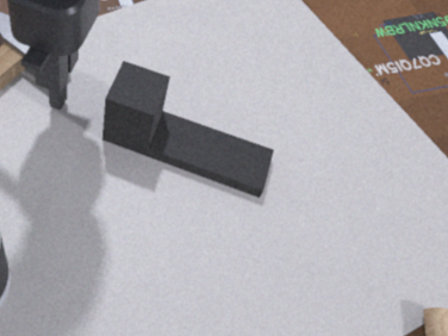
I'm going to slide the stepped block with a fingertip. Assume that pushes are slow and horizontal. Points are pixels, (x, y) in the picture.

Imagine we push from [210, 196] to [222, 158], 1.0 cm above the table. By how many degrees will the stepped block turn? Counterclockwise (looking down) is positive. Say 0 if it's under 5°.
19
